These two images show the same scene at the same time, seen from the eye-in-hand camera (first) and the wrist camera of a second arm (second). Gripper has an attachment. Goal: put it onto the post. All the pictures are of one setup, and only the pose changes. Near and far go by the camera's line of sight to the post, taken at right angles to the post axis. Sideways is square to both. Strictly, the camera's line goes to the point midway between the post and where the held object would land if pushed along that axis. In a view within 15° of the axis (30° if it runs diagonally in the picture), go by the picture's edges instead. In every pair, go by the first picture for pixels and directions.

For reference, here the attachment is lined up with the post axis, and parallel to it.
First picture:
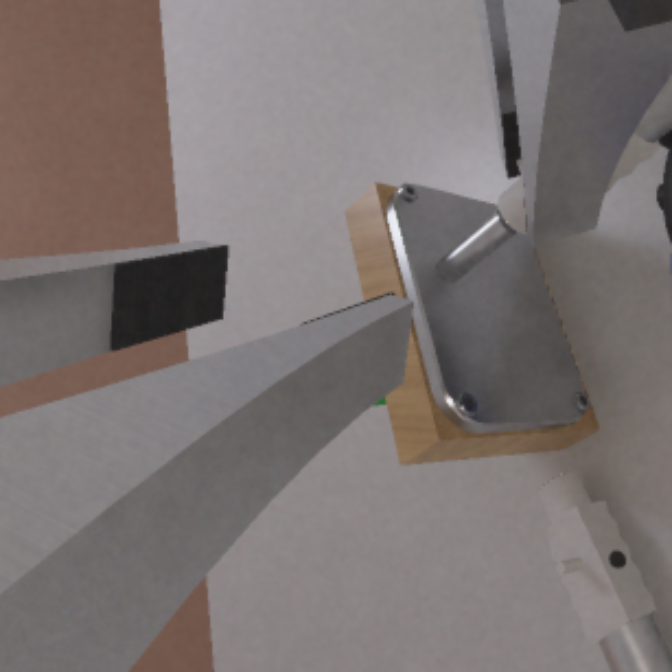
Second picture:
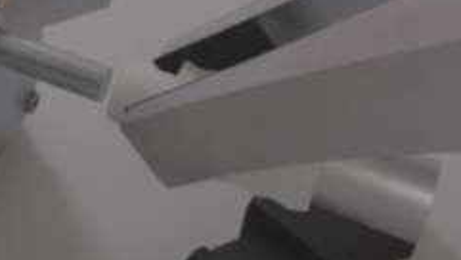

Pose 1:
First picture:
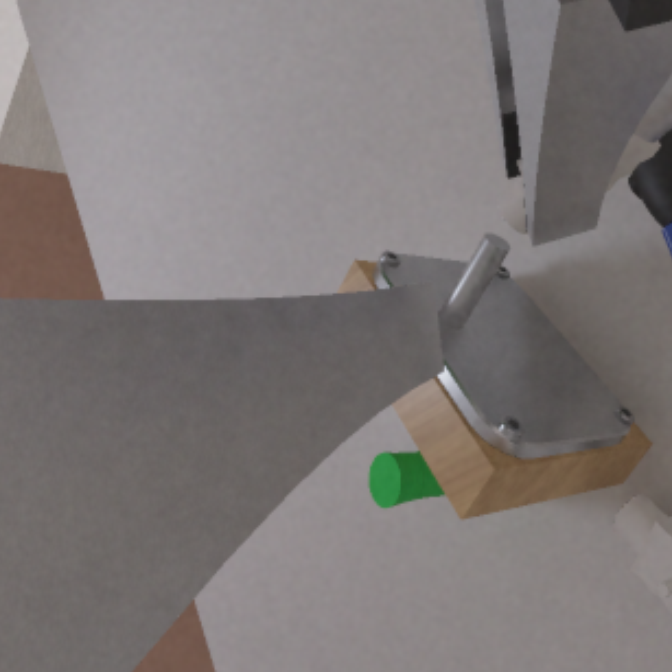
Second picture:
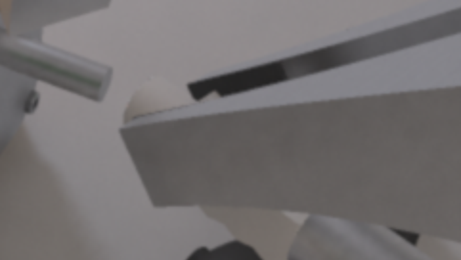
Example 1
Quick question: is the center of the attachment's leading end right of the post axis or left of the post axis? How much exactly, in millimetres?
Right, 0.5 mm
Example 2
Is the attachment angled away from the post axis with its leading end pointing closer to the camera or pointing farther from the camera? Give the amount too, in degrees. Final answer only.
Farther, 15°
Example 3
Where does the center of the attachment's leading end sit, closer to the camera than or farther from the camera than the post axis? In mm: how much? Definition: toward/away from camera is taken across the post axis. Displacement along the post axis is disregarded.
Farther, 2.1 mm
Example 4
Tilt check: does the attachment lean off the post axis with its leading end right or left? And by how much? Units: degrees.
Left, 16°
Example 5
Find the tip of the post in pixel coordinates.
[497, 241]
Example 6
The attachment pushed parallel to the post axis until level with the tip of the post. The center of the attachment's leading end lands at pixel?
[500, 239]
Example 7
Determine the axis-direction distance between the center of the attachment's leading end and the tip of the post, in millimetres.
8.2 mm

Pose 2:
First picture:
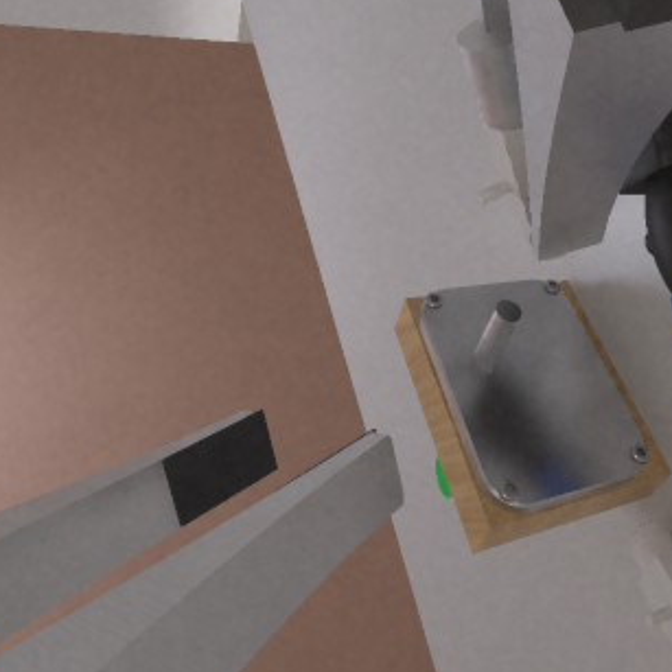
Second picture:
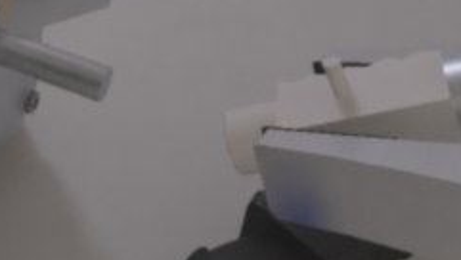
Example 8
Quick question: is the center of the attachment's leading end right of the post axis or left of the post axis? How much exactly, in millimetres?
Right, 2.0 mm
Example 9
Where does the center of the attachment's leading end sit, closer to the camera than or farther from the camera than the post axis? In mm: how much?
Farther, 2.0 mm
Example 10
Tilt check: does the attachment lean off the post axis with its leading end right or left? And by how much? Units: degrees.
Right, 30°
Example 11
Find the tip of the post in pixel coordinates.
[508, 310]
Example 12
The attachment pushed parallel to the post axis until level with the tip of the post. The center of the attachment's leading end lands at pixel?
[517, 309]
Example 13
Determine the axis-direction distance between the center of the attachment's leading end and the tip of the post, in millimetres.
27.6 mm

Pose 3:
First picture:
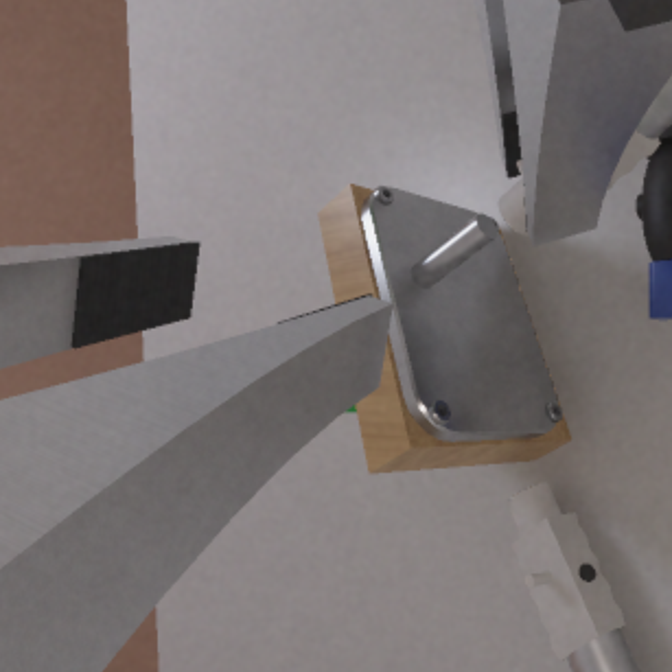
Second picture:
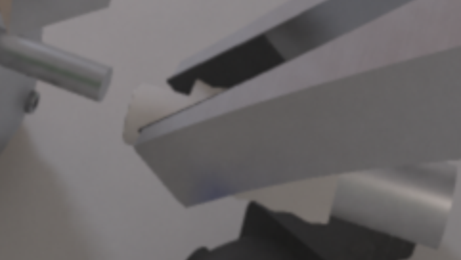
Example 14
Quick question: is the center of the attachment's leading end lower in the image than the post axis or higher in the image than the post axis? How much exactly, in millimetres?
Lower, 2.7 mm
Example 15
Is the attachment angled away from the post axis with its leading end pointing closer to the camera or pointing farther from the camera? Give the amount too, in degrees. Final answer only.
Farther, 1°
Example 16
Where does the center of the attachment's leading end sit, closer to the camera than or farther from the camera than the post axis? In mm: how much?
Farther, 3.6 mm
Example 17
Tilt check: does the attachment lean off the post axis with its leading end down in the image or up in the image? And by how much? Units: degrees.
Down, 3°
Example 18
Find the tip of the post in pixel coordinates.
[487, 225]
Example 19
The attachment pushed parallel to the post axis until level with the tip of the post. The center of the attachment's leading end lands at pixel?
[499, 229]
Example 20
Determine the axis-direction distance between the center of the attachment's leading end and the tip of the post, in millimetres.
6.5 mm

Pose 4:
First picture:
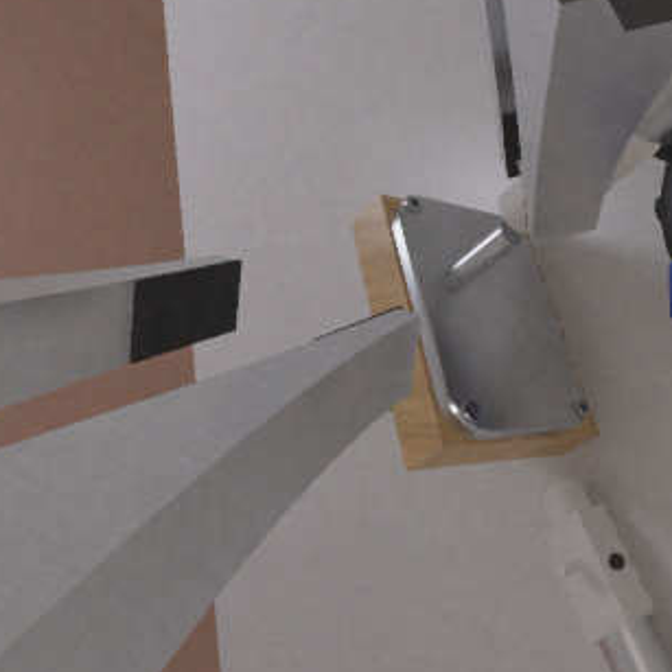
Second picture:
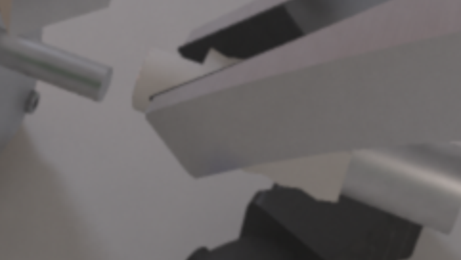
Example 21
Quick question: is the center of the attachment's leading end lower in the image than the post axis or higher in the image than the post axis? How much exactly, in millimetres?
Higher, 2.9 mm
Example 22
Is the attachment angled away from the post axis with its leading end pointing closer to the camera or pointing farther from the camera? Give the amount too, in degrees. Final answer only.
0°
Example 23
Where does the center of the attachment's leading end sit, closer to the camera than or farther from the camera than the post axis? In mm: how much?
Closer, 4.0 mm
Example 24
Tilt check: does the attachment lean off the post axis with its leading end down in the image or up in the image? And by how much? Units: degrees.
0°
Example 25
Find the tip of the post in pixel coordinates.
[510, 232]
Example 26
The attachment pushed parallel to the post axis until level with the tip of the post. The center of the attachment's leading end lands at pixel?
[497, 229]
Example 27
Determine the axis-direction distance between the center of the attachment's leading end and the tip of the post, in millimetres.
7.4 mm
